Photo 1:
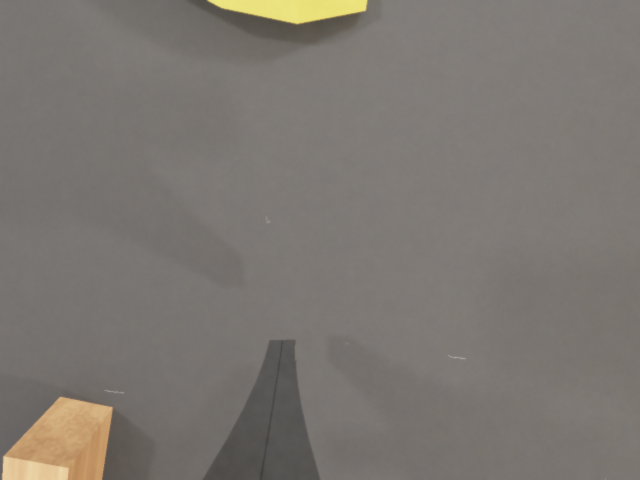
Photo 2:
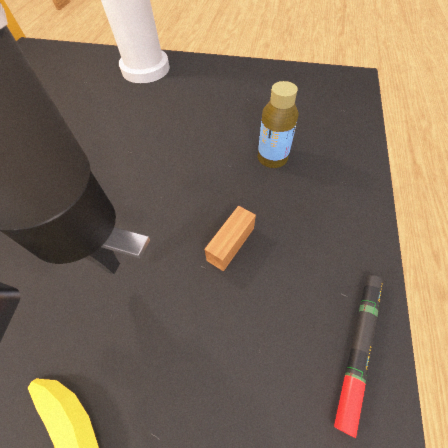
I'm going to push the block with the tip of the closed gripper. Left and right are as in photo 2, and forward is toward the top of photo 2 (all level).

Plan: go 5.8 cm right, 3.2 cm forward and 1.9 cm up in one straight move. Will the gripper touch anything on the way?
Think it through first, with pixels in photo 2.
Path of the gripper's tip: [113, 268] to [170, 231]
Height above the table: 2.9 cm to 4.8 cm
Nothing is in the way.
Answer: No
